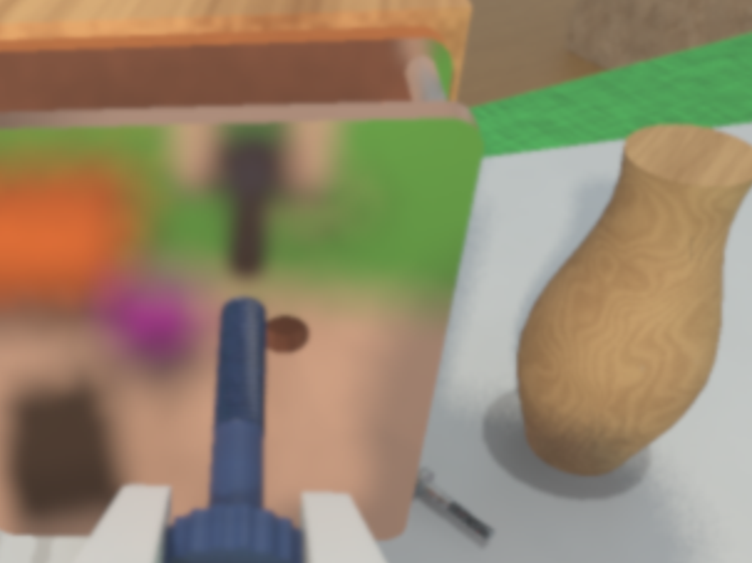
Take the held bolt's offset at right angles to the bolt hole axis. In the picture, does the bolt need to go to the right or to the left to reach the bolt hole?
It needs to go to the right.
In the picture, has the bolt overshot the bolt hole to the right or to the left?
It has overshot to the left.
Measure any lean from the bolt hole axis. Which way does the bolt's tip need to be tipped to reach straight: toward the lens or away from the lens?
Away from the lens, by 7°.
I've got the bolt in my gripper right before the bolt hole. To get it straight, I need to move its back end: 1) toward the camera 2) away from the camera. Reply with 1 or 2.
1
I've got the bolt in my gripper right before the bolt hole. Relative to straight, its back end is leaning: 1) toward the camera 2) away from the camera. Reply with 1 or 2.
2
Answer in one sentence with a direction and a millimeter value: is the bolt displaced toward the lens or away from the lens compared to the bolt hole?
It is displaced 10 mm toward the lens.
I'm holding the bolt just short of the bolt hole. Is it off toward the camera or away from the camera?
It's off toward the camera.
